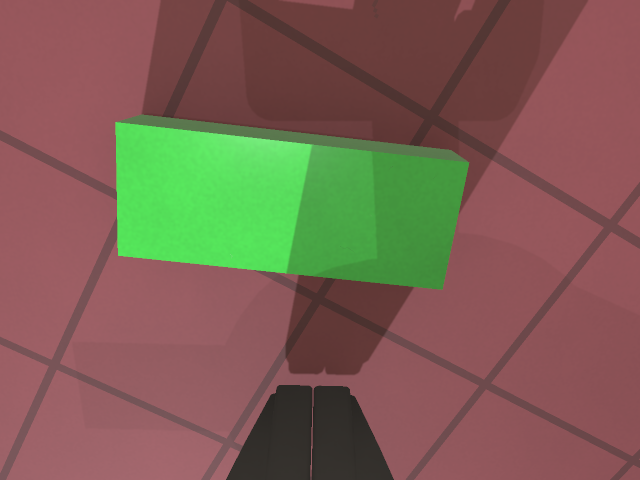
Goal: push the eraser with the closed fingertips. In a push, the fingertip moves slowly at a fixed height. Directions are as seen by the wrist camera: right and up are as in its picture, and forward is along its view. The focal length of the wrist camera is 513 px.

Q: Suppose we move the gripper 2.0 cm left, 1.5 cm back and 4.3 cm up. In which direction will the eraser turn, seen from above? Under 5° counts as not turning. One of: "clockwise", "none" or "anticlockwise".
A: clockwise

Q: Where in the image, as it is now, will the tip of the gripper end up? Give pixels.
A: (201, 185)

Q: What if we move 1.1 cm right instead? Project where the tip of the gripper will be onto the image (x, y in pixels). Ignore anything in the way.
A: (364, 398)
